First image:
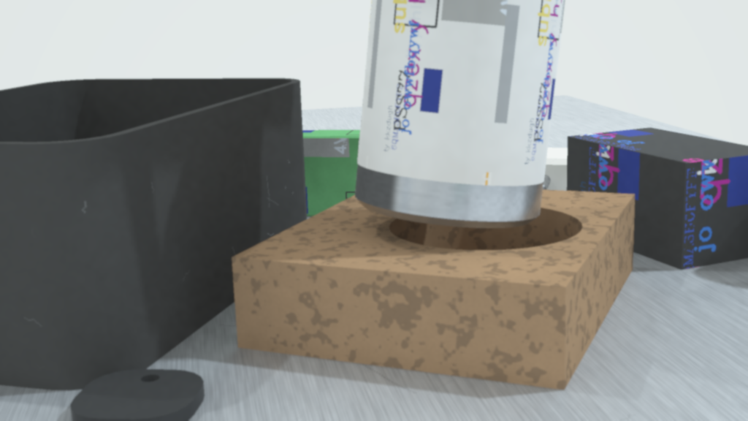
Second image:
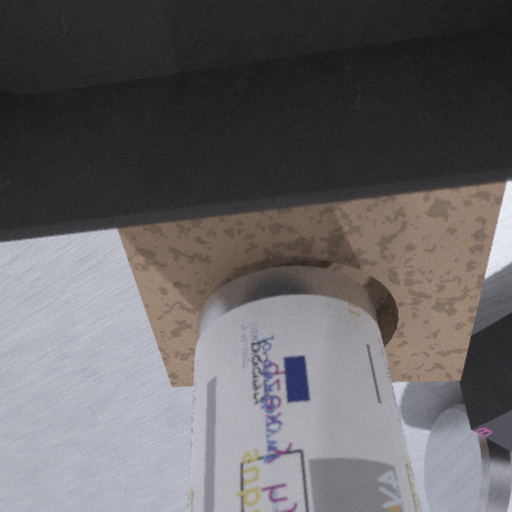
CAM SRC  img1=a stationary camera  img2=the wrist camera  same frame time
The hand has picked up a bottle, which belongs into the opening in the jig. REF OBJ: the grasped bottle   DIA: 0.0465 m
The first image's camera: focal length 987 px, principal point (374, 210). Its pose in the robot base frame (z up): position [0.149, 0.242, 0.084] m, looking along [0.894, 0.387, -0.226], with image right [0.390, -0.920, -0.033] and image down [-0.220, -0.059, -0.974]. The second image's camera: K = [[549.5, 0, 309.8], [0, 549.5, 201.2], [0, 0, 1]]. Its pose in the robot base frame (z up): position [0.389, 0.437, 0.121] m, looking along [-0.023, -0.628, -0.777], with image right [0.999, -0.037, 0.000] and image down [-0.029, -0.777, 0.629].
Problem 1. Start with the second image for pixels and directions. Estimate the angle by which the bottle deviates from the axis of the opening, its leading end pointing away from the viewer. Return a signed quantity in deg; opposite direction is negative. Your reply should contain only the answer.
-5

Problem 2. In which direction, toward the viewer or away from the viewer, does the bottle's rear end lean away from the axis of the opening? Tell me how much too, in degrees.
away, 5°

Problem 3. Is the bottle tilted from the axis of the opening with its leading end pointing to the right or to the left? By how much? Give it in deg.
left, 6°

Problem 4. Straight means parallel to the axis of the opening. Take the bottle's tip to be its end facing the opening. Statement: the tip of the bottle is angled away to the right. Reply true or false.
false

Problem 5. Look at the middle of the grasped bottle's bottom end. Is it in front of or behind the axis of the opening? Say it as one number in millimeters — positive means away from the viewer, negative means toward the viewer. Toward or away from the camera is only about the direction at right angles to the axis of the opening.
-8

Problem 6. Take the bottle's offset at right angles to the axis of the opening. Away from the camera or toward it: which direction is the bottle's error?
Toward the camera.
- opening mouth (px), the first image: (484, 224)
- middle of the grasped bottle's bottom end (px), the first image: (445, 211)
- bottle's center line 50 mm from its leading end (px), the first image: (466, 9)
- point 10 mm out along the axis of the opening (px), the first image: (484, 186)
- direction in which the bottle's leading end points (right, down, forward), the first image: [-0.09, 0.98, 0.16]
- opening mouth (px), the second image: (311, 322)
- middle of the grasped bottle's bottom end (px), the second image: (286, 316)
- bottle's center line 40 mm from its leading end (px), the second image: (300, 473)
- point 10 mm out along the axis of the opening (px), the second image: (311, 352)
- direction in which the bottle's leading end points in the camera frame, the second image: [-0.11, -0.69, 0.72]
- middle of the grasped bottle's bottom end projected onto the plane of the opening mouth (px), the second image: (286, 303)
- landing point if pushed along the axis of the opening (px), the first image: (446, 228)

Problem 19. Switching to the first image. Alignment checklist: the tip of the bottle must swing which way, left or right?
right
